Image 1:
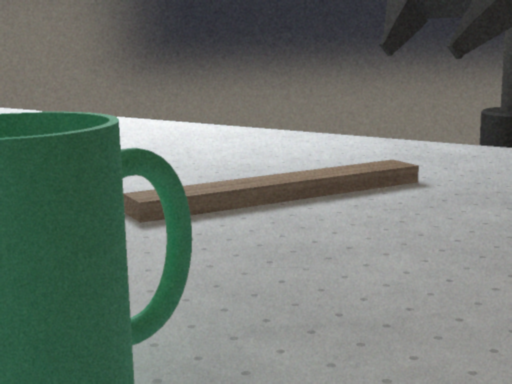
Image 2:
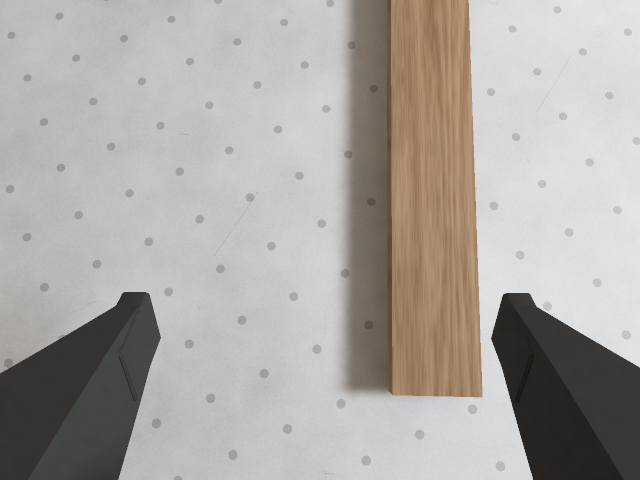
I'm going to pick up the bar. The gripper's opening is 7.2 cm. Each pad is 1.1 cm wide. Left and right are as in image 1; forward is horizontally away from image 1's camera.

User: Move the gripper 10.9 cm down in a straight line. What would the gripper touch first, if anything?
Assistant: The bar
